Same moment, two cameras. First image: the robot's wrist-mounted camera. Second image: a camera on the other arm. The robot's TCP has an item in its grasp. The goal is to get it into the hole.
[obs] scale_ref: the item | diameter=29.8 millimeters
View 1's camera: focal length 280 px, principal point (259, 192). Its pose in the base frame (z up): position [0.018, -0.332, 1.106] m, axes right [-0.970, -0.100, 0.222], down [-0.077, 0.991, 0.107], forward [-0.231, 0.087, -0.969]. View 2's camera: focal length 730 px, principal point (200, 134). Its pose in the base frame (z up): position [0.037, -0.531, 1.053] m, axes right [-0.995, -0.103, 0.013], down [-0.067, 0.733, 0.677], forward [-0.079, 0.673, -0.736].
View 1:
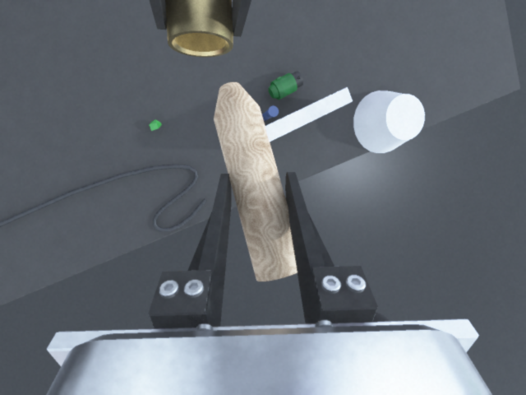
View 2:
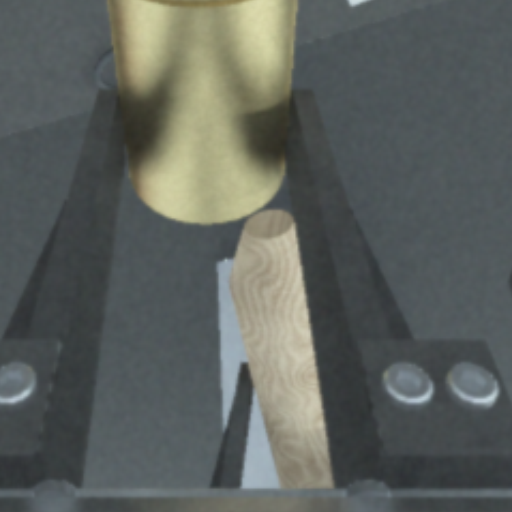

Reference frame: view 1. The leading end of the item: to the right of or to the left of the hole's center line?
Right
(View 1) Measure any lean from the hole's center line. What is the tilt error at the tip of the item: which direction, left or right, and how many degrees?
Left, 12°
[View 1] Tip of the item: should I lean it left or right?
Right.
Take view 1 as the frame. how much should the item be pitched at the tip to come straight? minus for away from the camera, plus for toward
+14°
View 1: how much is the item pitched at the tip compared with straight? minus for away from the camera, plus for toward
-14°
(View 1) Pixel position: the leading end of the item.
(229, 88)
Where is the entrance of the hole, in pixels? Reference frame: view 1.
(201, 45)
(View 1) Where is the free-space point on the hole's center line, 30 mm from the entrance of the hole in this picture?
(203, 96)
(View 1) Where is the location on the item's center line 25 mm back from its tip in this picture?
(239, 124)
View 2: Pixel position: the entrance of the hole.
(206, 164)
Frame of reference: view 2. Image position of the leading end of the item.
(268, 224)
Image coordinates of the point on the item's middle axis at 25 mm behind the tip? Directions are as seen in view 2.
(283, 294)
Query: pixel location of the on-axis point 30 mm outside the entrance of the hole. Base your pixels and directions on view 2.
(208, 240)
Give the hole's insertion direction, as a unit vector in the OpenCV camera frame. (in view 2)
[-0.02, -0.74, -0.68]
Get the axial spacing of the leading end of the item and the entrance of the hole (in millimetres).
24.4
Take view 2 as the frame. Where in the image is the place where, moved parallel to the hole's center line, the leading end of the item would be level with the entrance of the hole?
(272, 160)
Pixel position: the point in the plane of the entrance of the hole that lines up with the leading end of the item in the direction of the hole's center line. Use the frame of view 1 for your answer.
(228, 47)
